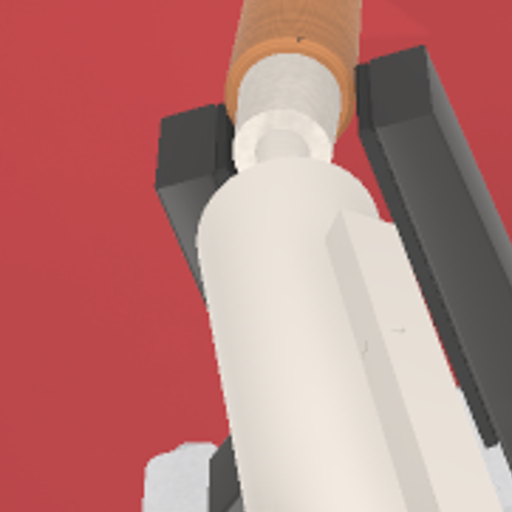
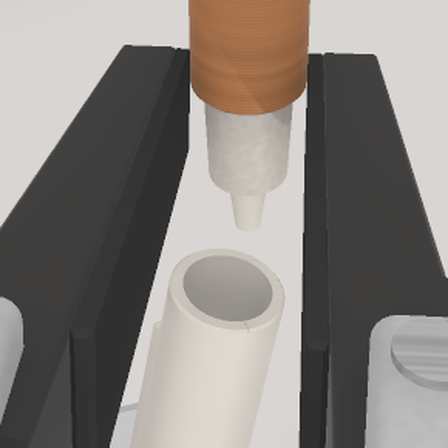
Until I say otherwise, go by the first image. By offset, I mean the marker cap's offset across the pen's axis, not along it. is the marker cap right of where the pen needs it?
yes
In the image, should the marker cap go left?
Yes
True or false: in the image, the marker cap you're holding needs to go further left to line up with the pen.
True
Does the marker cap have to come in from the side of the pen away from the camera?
No
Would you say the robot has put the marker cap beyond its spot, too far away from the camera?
No
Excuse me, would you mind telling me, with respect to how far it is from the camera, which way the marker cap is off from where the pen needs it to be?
Too near the camera
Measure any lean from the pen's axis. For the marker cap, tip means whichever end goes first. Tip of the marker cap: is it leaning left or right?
Left.
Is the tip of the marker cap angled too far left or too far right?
Too far left
